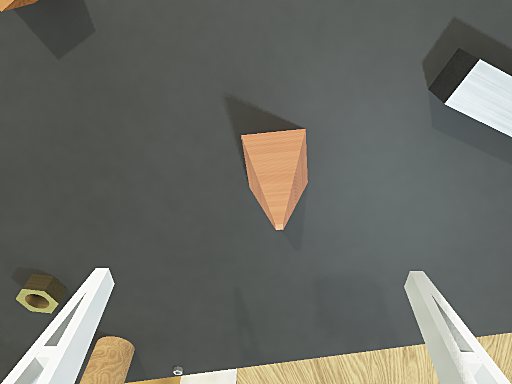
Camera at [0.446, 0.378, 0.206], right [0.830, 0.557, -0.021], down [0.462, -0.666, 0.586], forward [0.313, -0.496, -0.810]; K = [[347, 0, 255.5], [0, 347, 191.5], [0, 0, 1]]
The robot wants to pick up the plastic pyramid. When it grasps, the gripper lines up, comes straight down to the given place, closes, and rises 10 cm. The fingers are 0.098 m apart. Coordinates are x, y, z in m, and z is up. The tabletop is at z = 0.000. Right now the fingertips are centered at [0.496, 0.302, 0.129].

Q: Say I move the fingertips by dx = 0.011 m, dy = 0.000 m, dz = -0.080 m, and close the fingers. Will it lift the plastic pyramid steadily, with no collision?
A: No.

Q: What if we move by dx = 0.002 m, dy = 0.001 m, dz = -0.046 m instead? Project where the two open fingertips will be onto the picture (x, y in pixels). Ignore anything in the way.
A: [154, 195] and [376, 196]

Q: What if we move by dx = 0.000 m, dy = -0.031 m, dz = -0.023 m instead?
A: [106, 272] and [332, 274]

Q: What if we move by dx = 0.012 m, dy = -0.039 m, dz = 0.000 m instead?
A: [107, 341] and [351, 345]

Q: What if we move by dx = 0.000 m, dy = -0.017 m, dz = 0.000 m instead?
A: [95, 301] and [369, 304]

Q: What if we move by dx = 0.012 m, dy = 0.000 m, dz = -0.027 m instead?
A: [163, 235] and [405, 237]

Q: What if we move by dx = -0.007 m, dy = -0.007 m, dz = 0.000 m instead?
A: [86, 279] and [377, 282]

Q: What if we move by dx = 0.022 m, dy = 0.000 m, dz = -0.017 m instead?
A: [180, 264] and [431, 266]
